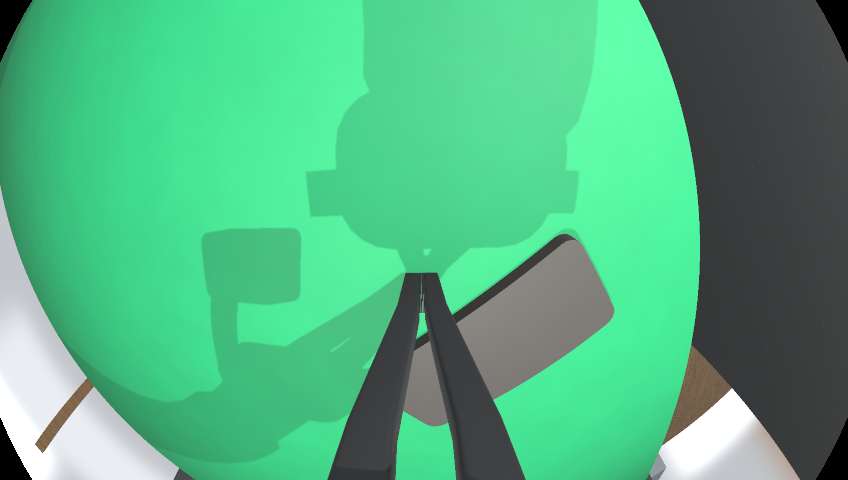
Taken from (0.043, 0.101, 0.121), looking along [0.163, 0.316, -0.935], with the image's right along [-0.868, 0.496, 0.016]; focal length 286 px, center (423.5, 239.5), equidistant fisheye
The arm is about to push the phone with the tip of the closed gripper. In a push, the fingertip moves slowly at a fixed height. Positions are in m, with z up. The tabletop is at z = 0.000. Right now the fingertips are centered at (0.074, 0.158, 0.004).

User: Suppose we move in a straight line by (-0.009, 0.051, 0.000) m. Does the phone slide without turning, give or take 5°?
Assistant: Yes.
